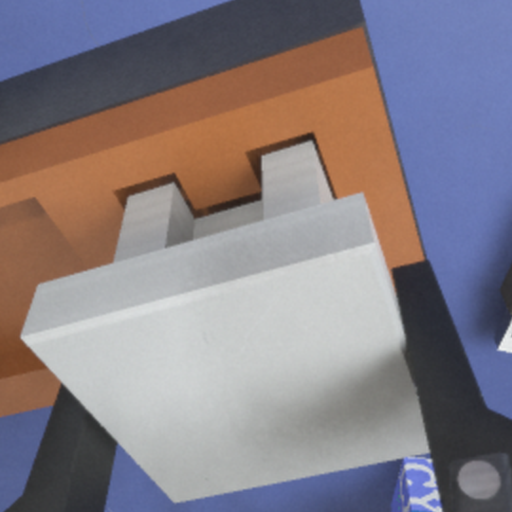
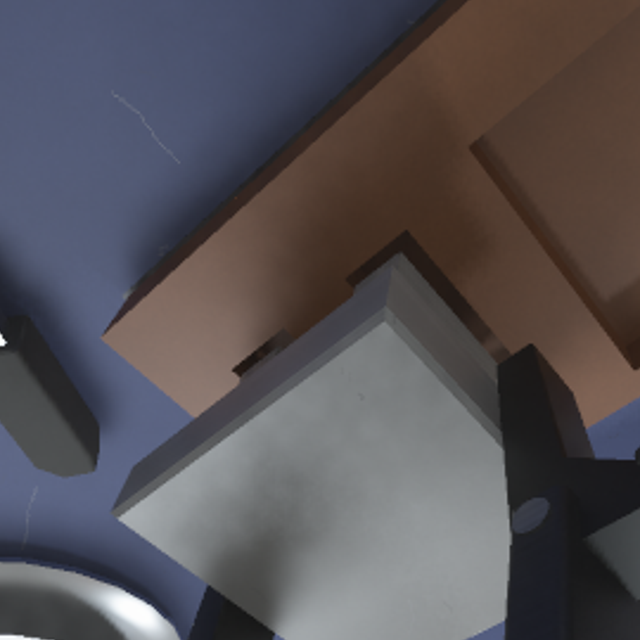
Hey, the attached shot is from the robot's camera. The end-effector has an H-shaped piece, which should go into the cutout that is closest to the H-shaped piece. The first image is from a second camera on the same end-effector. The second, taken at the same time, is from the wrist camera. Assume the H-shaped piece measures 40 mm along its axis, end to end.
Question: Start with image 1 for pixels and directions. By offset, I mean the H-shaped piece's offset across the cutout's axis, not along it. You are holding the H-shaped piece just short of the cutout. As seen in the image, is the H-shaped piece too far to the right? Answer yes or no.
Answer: Yes
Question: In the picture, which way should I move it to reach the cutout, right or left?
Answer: left
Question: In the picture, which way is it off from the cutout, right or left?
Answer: right
